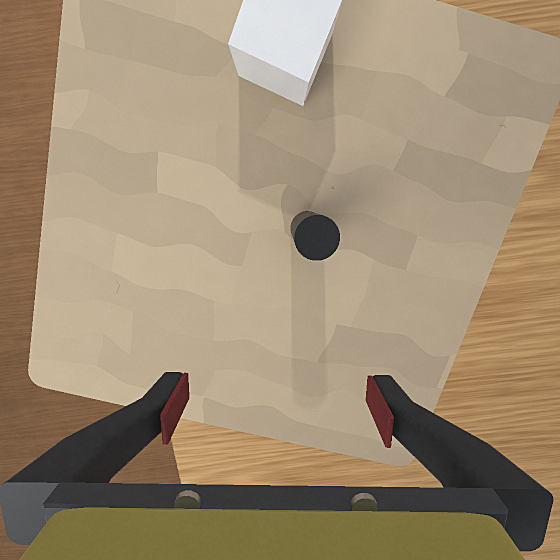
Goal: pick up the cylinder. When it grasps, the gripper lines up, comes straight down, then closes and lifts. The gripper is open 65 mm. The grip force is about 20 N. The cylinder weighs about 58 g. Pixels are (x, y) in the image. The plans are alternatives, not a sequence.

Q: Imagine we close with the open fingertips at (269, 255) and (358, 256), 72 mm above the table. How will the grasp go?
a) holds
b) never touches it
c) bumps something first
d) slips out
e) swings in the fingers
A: d

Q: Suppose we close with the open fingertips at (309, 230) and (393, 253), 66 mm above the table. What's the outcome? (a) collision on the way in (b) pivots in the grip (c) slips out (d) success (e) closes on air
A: a

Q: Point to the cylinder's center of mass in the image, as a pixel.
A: (311, 232)

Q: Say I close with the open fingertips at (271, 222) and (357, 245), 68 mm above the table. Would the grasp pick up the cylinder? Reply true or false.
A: true

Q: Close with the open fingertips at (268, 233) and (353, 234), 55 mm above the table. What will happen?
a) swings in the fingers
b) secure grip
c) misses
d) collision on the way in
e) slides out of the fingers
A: b

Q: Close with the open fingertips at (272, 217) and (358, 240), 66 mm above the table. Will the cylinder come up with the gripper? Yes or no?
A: Yes

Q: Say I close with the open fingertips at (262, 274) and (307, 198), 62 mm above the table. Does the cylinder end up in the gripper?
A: No.

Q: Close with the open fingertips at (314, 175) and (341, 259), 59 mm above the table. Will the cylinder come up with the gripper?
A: No

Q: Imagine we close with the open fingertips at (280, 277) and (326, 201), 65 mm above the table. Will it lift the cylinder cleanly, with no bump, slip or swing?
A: Yes.

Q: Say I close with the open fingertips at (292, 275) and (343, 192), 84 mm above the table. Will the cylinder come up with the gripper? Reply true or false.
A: true

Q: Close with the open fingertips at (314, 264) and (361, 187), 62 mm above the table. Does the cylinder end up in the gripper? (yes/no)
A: no

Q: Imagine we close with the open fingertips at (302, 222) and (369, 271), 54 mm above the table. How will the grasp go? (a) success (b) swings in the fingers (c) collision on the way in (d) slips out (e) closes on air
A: c

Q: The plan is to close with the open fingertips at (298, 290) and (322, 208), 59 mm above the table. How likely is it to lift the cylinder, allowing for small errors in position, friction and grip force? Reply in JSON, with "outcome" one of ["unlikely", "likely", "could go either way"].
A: {"outcome": "likely"}
